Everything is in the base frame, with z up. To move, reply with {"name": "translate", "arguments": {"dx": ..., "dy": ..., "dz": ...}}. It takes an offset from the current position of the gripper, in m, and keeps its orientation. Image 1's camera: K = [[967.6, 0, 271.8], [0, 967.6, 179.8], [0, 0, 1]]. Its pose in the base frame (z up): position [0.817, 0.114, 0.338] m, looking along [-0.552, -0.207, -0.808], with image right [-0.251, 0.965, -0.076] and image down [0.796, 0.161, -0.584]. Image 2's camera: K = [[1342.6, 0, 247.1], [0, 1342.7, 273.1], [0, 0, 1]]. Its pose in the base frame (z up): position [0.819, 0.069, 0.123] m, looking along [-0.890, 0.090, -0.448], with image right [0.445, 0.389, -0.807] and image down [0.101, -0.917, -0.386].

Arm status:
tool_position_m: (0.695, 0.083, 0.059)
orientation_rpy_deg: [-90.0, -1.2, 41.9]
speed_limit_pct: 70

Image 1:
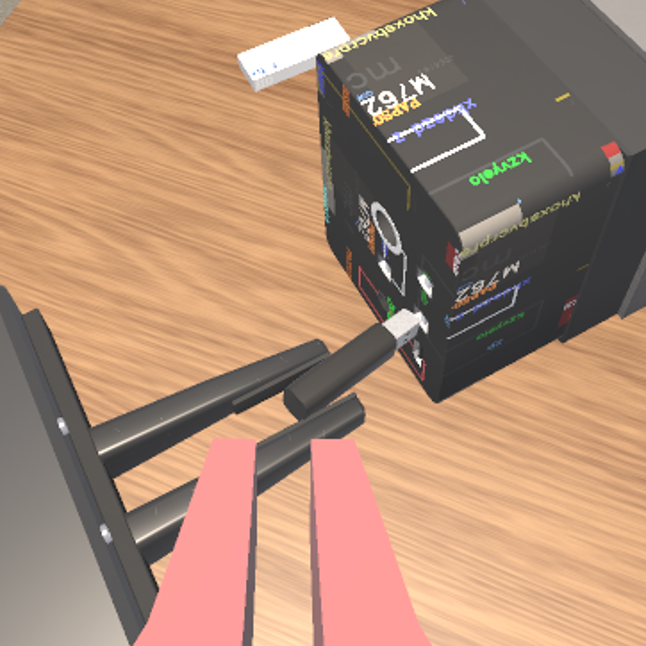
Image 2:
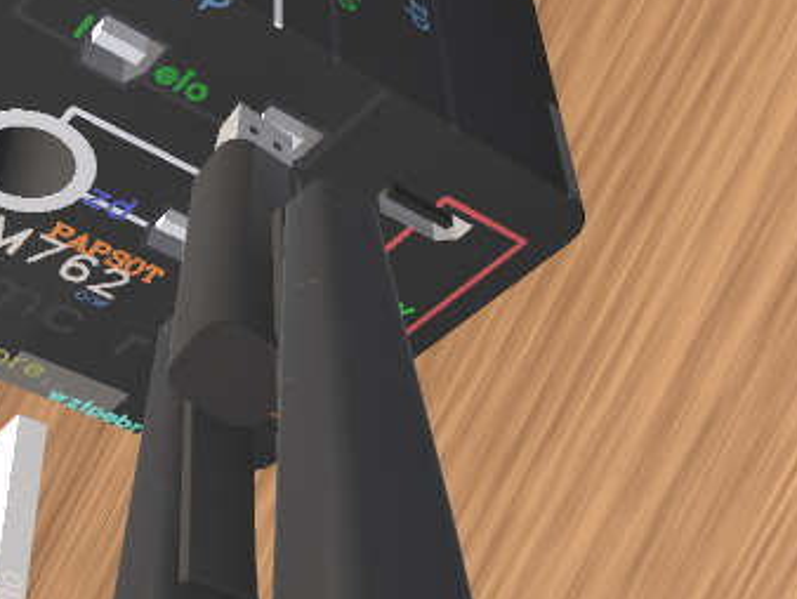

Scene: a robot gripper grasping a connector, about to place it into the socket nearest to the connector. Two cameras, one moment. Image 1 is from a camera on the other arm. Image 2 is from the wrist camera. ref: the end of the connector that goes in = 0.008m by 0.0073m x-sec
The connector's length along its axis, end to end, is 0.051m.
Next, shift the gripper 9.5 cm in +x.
{"name": "translate", "arguments": {"dx": 0.095, "dy": 0.000, "dz": 0.000}}
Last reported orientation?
[-90.0, -1.2, 41.9]
